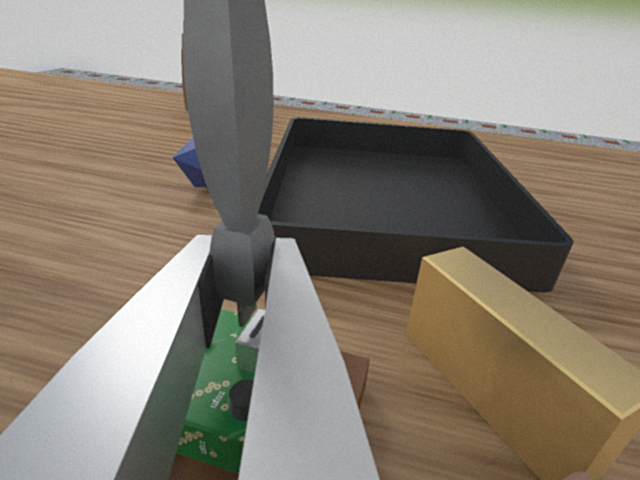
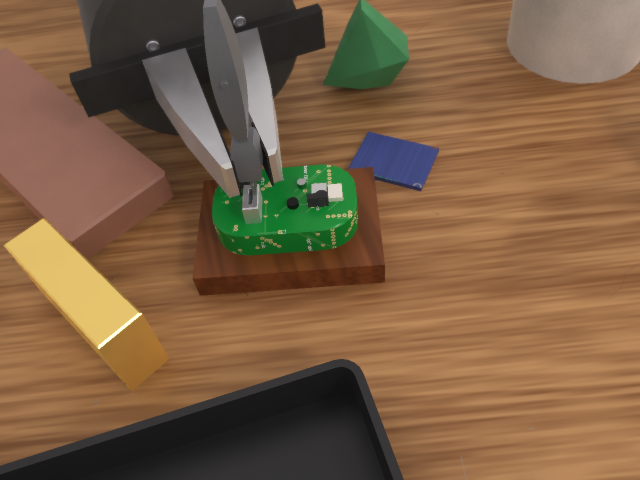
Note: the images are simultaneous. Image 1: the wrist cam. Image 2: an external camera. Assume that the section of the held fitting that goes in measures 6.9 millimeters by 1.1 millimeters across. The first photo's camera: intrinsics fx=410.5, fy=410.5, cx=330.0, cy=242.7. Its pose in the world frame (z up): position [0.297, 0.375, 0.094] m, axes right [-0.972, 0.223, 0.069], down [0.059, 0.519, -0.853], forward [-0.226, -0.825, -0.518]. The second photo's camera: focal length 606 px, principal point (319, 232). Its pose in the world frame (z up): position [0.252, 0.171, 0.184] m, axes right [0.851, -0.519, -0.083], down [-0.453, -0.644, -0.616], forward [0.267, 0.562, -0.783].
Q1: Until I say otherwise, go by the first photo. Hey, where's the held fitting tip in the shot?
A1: (248, 316)
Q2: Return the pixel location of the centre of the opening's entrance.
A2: (258, 326)
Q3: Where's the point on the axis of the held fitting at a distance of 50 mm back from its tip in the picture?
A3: (231, 64)
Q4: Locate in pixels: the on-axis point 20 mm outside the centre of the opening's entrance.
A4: (256, 248)
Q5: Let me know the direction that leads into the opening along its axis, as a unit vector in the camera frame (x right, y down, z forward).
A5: [-0.07, 0.85, 0.52]
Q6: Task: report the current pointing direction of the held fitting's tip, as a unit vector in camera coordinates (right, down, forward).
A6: [-0.06, 0.84, 0.55]
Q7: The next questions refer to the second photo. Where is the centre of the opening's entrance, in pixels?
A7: (250, 196)
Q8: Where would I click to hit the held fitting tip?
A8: (255, 188)
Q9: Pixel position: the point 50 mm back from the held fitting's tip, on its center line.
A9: (225, 62)
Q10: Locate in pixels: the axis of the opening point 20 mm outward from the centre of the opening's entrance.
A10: (239, 154)
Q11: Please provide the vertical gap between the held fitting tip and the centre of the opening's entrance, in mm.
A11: 2.7 mm
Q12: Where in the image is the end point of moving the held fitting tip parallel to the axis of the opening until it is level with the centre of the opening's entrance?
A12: (256, 193)
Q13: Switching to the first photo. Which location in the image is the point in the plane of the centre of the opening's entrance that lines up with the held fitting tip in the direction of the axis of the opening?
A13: (248, 326)
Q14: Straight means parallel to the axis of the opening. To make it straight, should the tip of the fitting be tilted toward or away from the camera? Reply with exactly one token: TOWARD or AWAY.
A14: TOWARD
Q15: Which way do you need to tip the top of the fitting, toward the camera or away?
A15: away
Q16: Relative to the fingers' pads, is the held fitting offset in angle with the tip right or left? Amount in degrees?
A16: 0°
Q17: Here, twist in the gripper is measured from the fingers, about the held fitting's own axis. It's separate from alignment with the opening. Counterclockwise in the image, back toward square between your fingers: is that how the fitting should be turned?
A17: Yes
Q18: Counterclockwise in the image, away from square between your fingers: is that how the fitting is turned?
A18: No
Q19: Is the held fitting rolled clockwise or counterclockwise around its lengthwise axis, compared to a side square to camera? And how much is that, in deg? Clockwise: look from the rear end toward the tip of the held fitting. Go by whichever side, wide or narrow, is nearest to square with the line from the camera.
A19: clockwise, 29°
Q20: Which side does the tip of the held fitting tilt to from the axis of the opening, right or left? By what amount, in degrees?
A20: right, 1°
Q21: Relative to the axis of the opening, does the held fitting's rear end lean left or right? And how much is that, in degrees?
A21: left, 1°
